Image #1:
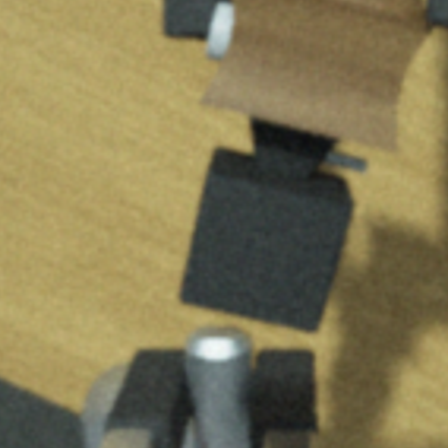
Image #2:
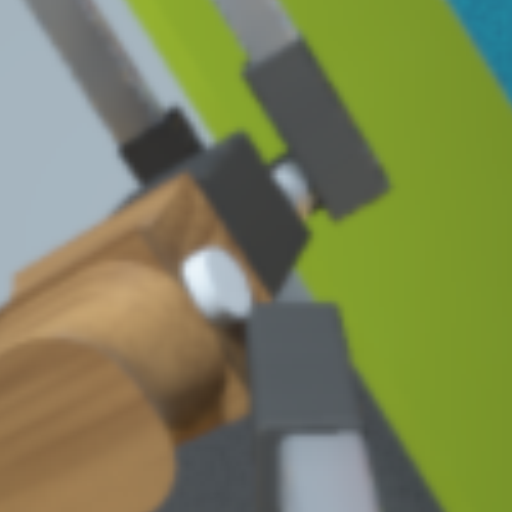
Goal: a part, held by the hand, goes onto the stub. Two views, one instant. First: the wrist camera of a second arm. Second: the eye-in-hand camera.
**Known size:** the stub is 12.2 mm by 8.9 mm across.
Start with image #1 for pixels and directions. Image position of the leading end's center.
[250, 296]
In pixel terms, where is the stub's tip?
[218, 332]
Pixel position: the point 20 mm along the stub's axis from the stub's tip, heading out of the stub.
[211, 228]
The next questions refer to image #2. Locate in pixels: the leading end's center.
[218, 217]
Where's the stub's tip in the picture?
[270, 209]
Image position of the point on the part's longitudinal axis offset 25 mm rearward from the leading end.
[165, 285]
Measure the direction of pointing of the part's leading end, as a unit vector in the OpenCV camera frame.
[0.28, -0.38, 0.88]
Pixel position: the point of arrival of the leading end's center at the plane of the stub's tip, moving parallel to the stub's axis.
[226, 210]
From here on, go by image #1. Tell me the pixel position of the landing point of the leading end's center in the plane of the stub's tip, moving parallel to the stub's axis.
[251, 343]
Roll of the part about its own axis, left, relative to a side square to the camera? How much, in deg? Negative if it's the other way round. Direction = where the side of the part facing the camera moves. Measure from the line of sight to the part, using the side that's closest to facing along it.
-4
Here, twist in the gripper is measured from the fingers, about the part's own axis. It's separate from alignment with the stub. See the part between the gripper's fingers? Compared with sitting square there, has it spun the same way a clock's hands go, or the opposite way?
It has spun the opposite way to a clock's hands, by 33°.
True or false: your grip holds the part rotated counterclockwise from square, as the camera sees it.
True
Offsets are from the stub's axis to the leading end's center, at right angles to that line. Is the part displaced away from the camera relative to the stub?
No
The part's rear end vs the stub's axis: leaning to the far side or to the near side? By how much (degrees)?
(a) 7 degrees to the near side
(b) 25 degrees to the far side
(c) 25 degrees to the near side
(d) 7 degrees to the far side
d
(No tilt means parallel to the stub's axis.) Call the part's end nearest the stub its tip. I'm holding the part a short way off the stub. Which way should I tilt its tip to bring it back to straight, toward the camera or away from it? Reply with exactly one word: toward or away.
away
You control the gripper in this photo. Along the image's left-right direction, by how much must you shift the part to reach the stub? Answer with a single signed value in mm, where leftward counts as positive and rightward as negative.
+6 mm
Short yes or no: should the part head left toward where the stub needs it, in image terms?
Yes
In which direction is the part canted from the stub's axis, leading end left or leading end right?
left
